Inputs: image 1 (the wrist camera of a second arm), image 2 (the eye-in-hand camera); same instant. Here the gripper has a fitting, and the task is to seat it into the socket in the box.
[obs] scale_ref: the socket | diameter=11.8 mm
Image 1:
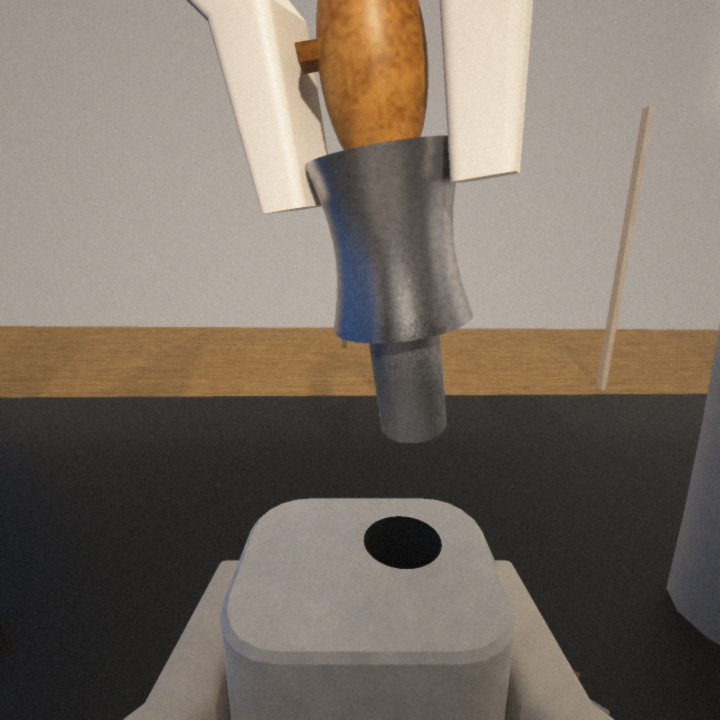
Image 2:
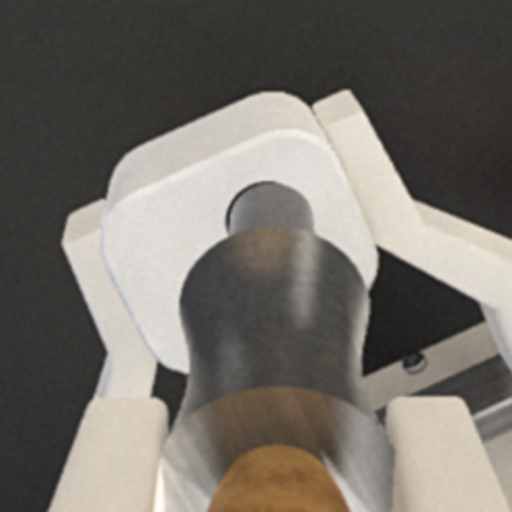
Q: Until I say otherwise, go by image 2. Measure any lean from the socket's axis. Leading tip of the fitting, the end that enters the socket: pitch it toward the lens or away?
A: Away
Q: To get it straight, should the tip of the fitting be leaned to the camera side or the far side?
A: Lean it 6.6° to the far side.
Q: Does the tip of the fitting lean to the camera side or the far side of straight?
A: It leans to the camera side, by 6.6°.
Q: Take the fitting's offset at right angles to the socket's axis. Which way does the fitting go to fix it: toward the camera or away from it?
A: Away from the camera, 7.2 mm.
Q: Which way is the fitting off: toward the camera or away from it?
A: Toward the camera, 7.2 mm.
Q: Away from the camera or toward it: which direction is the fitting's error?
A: Toward the camera.
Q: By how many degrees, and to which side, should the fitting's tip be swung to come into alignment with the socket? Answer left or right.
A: 7.2 degrees, left
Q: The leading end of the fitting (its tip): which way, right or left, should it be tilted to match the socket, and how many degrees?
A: Left, 7.2°
